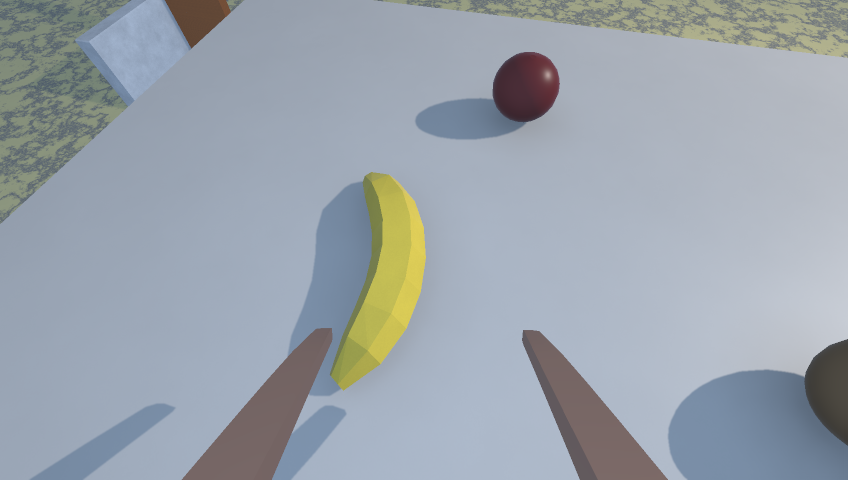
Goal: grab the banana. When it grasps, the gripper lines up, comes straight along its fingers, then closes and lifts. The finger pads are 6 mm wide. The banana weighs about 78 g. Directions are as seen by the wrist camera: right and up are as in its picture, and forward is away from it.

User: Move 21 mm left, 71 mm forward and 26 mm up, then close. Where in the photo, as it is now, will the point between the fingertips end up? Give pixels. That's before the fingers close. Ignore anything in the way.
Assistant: [391, 262]

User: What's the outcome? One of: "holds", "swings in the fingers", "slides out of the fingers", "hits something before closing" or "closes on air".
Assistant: holds

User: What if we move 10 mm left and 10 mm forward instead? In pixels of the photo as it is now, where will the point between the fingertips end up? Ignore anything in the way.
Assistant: [405, 328]

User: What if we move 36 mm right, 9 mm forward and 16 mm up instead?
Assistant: [507, 293]
